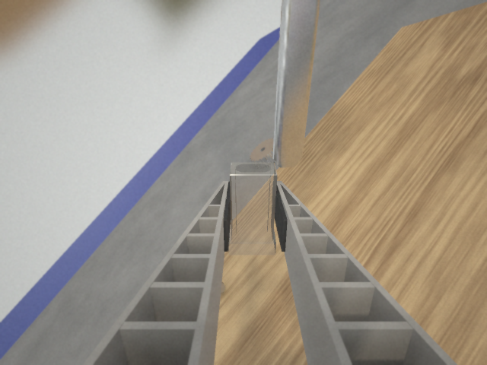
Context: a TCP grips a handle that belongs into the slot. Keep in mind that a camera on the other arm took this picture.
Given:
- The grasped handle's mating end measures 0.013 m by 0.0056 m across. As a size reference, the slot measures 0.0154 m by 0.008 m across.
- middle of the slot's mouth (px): (253, 168)
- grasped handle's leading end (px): (286, 165)
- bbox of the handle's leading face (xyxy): [278, 163, 295, 167]
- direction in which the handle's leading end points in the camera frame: [0.00, 0.87, 0.49]
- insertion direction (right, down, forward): [0.00, 0.87, 0.49]
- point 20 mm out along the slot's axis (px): (254, 122)
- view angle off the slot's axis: 64°
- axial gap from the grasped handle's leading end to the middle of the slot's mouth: 0 mm
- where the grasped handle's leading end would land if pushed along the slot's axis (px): (286, 165)
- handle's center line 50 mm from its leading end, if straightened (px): (298, 35)
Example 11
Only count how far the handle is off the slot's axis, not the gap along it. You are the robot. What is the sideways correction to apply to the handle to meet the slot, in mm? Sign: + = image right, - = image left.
-14 mm
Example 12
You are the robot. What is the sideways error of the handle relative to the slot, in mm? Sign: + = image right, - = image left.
+14 mm
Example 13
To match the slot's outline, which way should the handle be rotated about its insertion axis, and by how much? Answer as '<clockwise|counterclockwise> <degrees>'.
clockwise 11
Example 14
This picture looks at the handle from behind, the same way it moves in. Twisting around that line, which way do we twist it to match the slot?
Clockwise.
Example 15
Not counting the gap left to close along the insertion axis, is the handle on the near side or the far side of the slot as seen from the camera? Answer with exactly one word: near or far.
far
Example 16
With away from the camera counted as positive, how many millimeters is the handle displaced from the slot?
4 mm
